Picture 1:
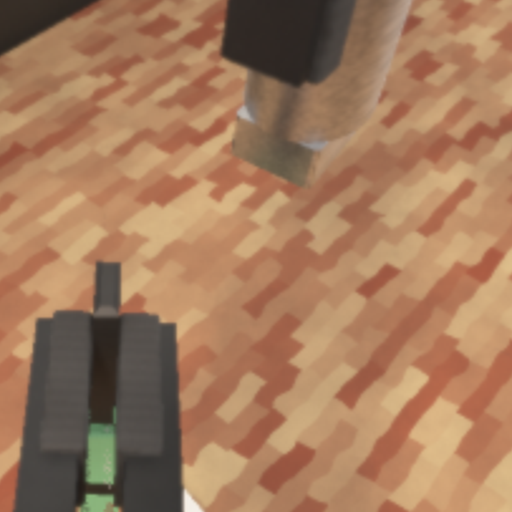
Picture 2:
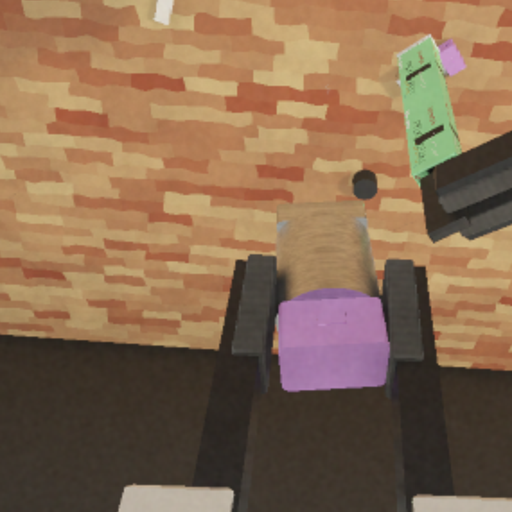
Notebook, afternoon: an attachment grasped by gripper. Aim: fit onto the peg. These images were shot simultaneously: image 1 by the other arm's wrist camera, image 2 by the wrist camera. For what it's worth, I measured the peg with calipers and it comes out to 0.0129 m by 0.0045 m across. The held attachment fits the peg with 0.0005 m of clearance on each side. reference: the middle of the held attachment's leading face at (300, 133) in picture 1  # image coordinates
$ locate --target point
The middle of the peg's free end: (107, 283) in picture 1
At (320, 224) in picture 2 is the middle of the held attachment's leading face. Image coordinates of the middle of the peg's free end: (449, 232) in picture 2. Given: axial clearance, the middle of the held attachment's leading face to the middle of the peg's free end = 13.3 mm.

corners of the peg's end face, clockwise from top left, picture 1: (102, 261), (115, 262), (113, 307), (100, 306)
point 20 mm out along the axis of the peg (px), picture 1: (111, 187)
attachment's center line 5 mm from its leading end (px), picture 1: (306, 110)
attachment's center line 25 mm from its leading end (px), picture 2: (326, 283)
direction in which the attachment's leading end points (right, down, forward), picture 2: [-0.06, -0.68, 0.73]
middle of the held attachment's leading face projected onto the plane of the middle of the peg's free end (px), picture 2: (322, 196)
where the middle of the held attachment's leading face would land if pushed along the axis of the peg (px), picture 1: (286, 194)

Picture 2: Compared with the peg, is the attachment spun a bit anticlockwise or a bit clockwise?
clockwise

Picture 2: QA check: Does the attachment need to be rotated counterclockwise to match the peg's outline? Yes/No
Yes

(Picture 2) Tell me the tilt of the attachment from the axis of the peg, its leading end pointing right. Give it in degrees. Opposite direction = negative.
-5

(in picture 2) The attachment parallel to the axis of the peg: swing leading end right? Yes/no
yes

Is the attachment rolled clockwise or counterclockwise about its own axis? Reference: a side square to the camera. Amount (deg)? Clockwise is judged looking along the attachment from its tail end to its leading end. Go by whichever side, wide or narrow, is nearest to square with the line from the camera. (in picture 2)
clockwise, 3 degrees

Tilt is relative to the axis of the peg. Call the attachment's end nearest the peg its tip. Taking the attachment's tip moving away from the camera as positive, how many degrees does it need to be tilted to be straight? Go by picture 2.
-2°

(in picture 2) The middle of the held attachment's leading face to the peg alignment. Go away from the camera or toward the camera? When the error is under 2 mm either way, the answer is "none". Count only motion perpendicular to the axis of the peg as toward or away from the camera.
away

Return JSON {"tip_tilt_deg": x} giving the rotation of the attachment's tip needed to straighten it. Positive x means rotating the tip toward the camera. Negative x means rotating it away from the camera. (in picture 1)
{"tip_tilt_deg": 6}
